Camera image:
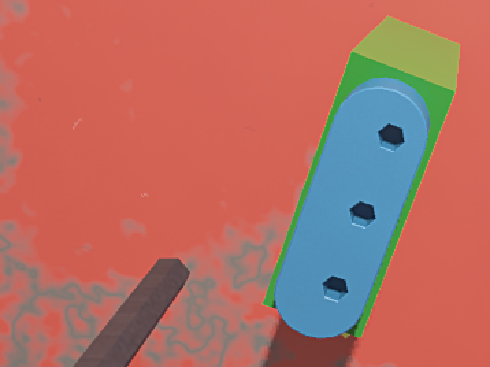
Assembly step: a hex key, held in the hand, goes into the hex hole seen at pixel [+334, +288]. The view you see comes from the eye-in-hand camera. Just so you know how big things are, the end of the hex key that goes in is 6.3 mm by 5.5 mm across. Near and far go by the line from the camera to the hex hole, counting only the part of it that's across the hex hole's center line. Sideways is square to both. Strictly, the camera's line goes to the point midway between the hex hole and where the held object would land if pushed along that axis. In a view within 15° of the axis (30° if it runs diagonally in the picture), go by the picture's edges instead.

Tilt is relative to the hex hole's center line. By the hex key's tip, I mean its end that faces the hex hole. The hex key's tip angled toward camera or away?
toward
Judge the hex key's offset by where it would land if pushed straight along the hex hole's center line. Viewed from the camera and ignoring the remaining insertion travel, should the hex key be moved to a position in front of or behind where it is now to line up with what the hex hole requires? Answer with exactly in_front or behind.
behind
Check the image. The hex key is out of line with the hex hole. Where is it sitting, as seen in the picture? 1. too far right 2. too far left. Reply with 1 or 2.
2
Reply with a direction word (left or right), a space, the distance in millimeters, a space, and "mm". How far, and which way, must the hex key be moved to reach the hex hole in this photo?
right 29.6 mm
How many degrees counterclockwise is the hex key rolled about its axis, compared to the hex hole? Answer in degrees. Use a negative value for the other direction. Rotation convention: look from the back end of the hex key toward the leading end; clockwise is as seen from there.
22
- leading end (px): (172, 271)
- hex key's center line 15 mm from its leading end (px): (138, 316)
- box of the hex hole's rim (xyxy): [322, 277, 347, 300]
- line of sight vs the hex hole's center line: 22°
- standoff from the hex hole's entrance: 73.8 mm
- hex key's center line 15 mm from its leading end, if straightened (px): (142, 305)
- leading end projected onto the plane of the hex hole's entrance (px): (264, 167)
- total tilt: 8°
